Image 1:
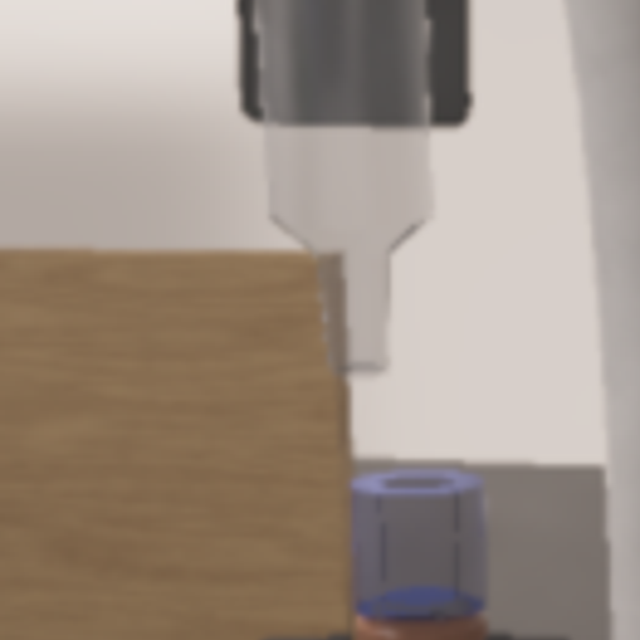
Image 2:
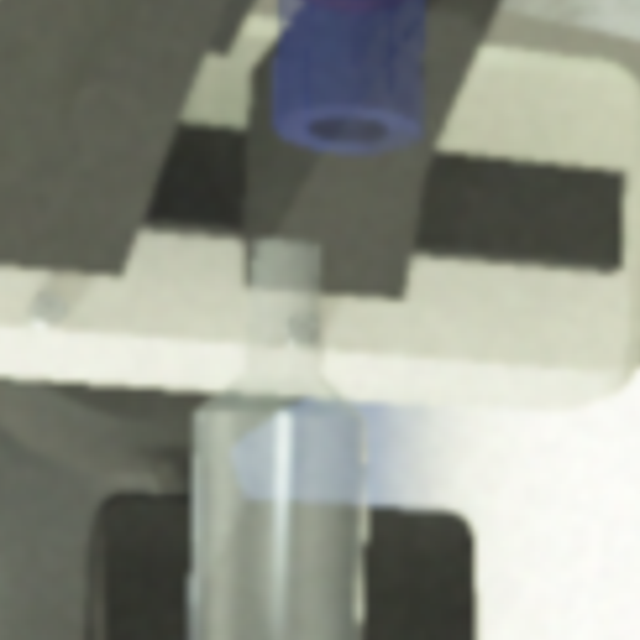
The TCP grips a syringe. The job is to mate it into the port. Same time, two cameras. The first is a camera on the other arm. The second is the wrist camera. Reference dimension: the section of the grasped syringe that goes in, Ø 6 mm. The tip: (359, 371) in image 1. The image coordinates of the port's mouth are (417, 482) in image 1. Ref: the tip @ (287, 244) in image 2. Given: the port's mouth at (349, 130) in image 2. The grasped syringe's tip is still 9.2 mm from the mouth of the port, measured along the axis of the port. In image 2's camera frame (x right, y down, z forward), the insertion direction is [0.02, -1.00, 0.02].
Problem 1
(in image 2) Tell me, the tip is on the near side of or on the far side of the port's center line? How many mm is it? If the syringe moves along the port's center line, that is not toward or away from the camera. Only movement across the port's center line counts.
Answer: near side, 1.2 mm

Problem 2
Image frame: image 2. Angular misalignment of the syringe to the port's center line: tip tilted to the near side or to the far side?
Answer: near side

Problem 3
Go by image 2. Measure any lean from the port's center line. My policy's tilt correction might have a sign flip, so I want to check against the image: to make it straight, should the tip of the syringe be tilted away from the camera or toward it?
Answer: The tip should be tilted away from the camera.

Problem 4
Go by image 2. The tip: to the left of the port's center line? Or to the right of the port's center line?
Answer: left
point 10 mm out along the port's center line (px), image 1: (414, 362)
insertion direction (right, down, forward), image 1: [0.00, 0.98, 0.20]
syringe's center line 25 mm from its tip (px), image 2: (278, 575)
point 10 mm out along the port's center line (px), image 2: (346, 260)
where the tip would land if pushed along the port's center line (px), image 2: (289, 122)
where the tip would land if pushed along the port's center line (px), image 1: (363, 481)
